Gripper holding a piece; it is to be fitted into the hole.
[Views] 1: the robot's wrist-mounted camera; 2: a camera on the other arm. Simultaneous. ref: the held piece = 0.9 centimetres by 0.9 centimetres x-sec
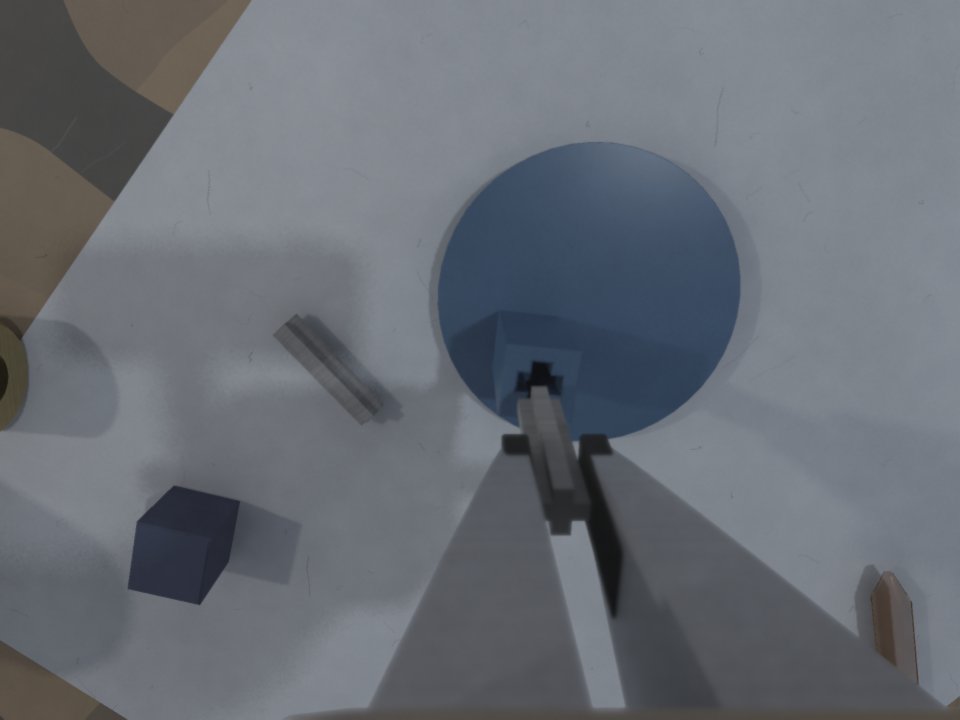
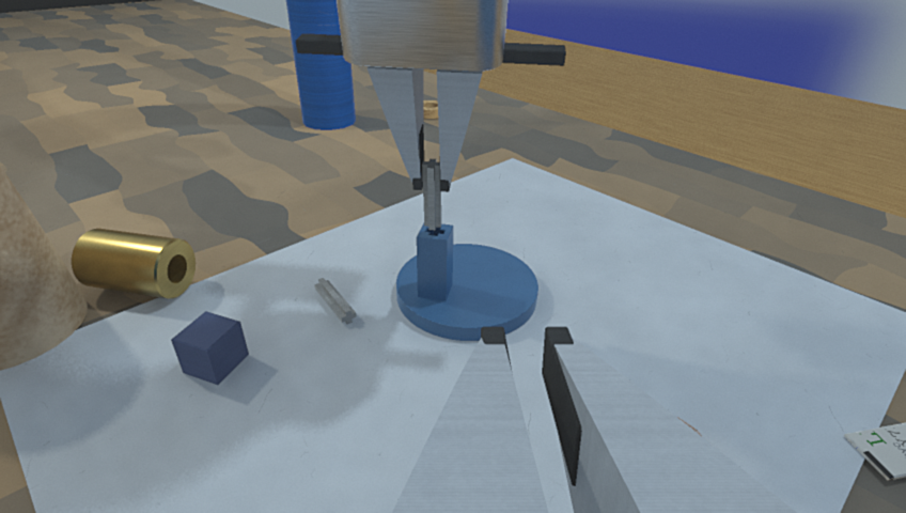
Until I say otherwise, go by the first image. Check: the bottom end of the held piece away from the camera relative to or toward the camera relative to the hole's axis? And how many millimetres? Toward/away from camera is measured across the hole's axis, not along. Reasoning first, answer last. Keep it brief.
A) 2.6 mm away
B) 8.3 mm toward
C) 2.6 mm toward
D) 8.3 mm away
The first image: tip at [538, 405], hole at [539, 384]
The second image: tip at [433, 224], hole at [435, 230]
Let g be the gap along the axis, d the offset away from the first image's camera, and s the offset to the right in the first image
s ≈ -1.8 mm
In the first image it looks 4.1 mm out along the axis: 0.32 g + 0.95 d + 0.02 s = 4.1
In the second image it looks 3.0 mm out along the axis: 0.86 g - 0.5 d + 0.1 s = 3.0
Solving: g = 5.2 mm, d = 2.6 mm
Answer: A

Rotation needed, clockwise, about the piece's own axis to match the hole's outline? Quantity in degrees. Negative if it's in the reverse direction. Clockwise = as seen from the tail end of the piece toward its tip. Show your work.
Across its tip, its midline runs from [517, 405] to [558, 405]
Matched to the hole, that would run from [517, 403] to [558, 407]
So it's rolled about 6° counterclockwise
Answer: 6

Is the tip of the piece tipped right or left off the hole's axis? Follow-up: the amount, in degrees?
2° right

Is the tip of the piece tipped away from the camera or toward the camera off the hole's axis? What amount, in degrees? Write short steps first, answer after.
If it were straight, the piece would be seen about 20° from end-on
It's seen about 28° from end-on
Its tail end leans 28 - 20 = 8° away from the camera, so its tip points toward the camera
Answer: 8° toward

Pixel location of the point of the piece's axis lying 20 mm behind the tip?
[549, 453]

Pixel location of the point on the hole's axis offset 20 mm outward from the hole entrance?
[550, 416]

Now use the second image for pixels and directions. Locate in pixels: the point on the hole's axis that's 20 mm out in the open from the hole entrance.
[435, 197]

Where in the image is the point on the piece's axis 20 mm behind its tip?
[432, 193]

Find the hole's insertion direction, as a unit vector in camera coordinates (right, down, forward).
[-0.02, 0.84, 0.55]

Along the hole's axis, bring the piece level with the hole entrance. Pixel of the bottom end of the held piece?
[433, 233]

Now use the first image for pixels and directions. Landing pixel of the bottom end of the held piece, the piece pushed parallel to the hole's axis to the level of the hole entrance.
[535, 397]
